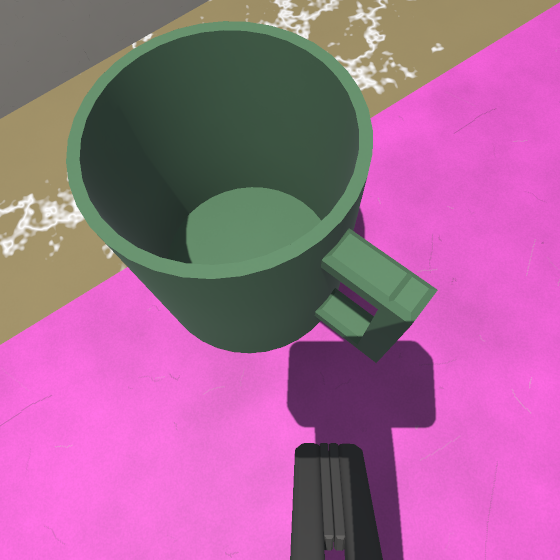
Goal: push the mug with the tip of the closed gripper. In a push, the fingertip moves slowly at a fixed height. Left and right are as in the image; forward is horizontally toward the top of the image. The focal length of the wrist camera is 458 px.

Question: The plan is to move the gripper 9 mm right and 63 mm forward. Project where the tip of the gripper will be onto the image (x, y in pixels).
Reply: (350, 220)

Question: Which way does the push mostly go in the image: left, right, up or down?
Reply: up

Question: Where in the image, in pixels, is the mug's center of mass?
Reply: (253, 234)

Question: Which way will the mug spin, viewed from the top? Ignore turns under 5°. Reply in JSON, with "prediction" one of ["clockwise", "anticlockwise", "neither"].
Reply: {"prediction": "anticlockwise"}
